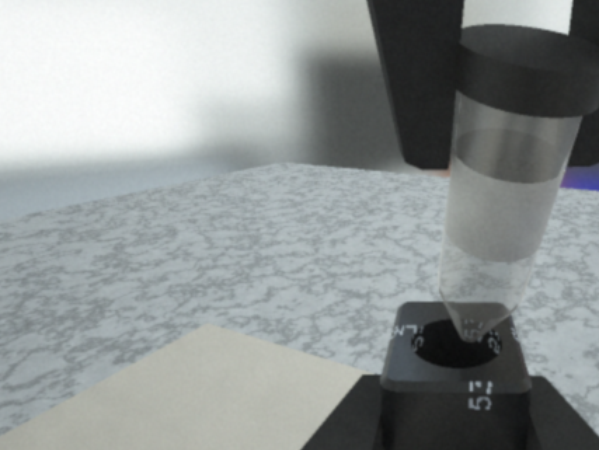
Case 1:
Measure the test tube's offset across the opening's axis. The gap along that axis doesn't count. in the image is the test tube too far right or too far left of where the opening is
too far right

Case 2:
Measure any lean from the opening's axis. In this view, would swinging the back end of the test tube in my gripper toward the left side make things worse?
No

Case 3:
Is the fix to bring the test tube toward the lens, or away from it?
Toward the lens, 1.7 mm.

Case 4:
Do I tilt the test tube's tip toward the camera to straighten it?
Yes.

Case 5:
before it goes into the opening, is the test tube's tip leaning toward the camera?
no
